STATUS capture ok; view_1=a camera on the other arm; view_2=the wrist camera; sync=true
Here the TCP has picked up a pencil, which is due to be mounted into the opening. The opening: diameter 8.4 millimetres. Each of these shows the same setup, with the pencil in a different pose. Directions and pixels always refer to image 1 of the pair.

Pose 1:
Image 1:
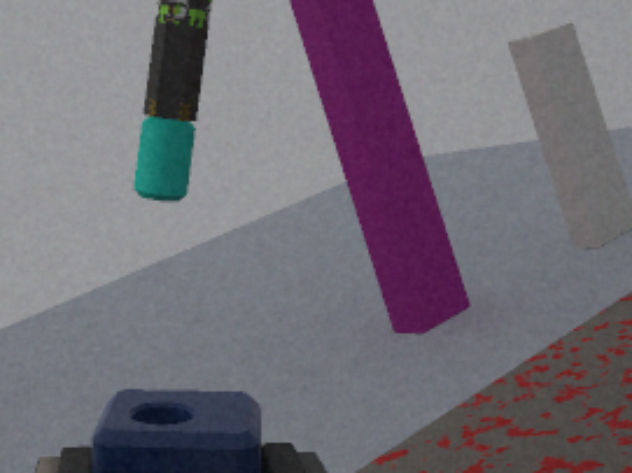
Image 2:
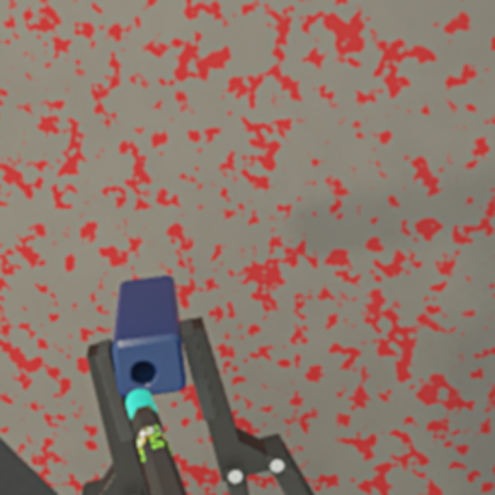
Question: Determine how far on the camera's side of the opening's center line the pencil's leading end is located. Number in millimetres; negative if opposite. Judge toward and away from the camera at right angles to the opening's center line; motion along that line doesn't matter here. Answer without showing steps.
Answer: -4.2
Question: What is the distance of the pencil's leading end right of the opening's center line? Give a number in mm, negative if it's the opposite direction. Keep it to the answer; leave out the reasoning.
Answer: -0.1
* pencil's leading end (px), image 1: [159, 198]
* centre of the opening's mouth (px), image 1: [162, 412]
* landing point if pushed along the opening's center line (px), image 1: [161, 403]

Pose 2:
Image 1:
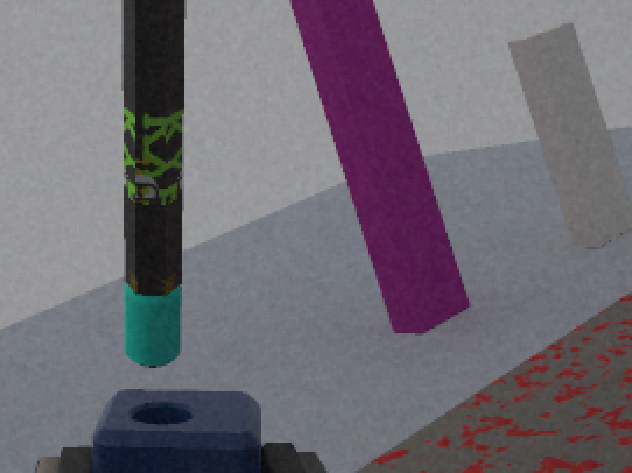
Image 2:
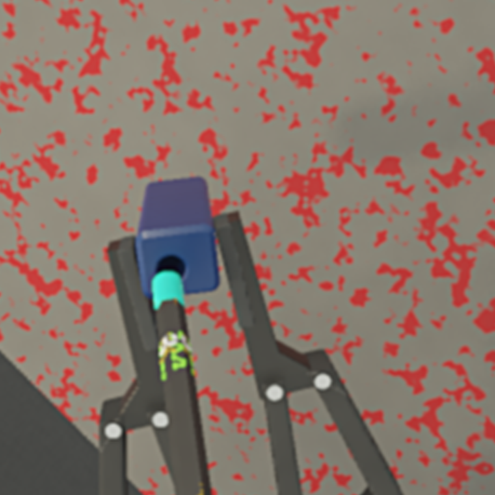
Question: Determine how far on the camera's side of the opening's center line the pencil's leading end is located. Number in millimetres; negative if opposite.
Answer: 0.5
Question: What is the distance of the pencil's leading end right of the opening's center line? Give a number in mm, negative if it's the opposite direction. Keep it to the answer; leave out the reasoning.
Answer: -1.2
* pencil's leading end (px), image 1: [152, 354]
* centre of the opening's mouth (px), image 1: [162, 412]
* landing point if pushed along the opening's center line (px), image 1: [153, 414]

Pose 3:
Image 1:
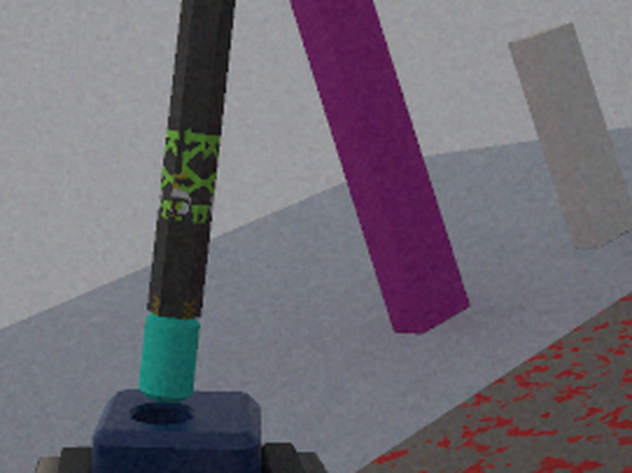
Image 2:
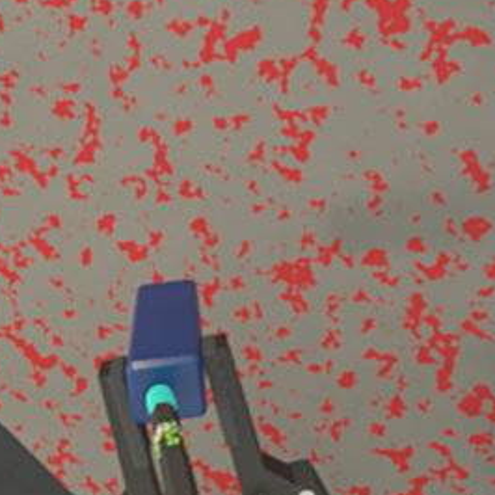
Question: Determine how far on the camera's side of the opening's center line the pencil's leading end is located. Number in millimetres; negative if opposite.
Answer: -1.5
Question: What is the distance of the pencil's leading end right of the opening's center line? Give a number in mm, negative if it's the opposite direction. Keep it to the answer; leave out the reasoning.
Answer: 0.3
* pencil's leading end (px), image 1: [164, 396]
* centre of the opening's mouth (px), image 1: [162, 412]
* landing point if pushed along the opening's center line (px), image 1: [164, 409]

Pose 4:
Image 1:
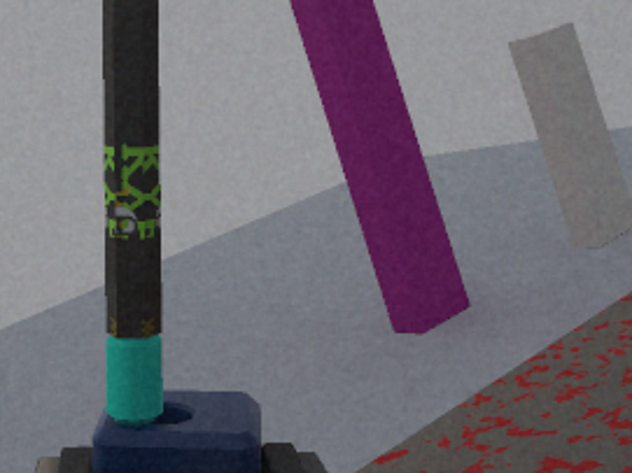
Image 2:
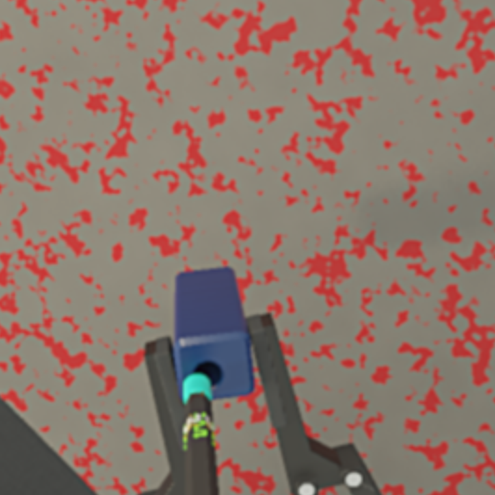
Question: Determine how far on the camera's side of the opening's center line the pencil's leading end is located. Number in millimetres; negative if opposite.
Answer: 2.3
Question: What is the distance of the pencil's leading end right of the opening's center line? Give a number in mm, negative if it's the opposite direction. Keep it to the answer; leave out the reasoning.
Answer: -3.8
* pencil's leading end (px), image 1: [134, 417]
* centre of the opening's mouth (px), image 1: [162, 412]
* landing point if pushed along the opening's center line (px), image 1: [134, 418]

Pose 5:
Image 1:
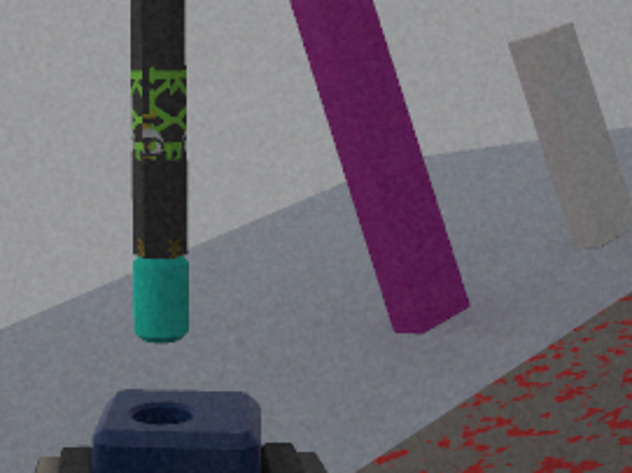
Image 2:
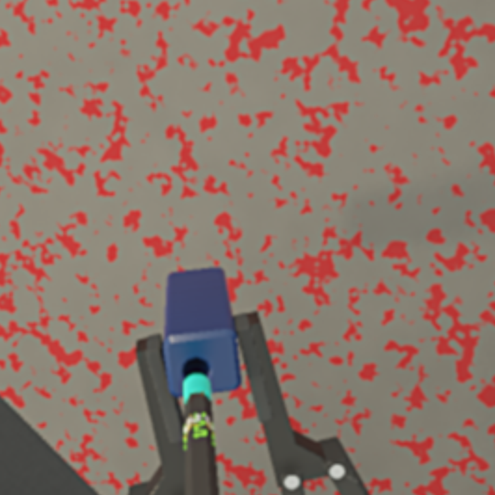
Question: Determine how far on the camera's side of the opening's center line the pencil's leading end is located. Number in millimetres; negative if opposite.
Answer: 0.0
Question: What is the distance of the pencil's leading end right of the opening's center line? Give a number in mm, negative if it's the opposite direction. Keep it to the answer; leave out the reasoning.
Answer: 0.0
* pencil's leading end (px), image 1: [161, 337]
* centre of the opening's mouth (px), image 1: [162, 412]
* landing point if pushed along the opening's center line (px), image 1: [162, 412]

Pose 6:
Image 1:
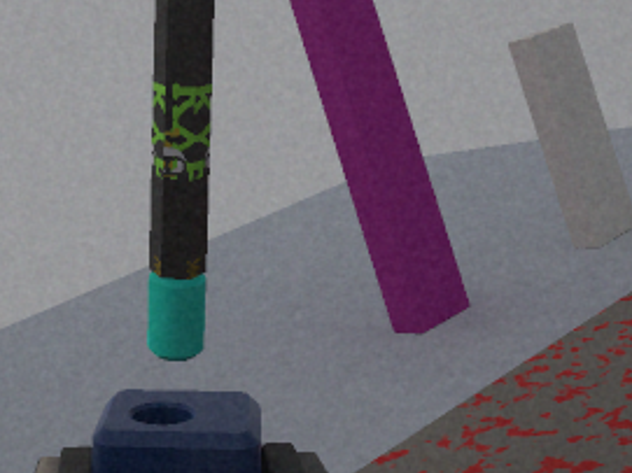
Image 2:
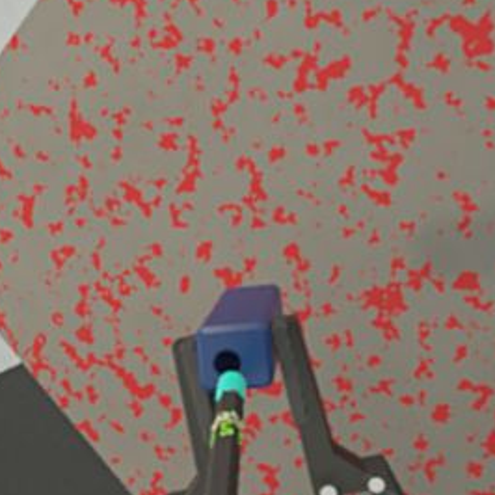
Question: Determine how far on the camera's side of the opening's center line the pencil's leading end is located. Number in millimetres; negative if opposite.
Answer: 3.4
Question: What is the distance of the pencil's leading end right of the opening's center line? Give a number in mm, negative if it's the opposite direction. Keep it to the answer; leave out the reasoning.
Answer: 1.9
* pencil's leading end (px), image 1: [175, 352]
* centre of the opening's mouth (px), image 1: [162, 412]
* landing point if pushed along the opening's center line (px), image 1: [176, 421]
